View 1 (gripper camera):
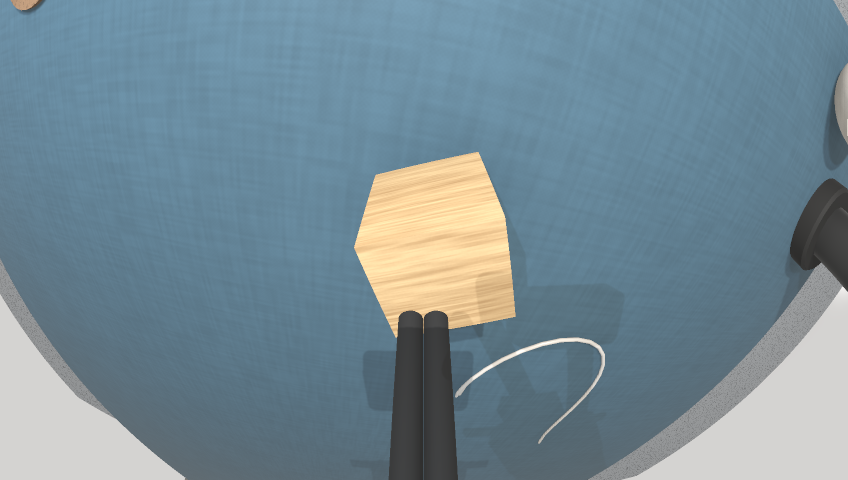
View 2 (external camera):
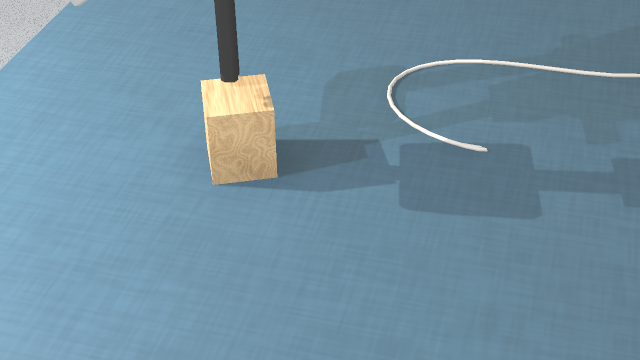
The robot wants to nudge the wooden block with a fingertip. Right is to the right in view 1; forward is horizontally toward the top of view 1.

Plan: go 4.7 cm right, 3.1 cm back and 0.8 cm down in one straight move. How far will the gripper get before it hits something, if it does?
All the way
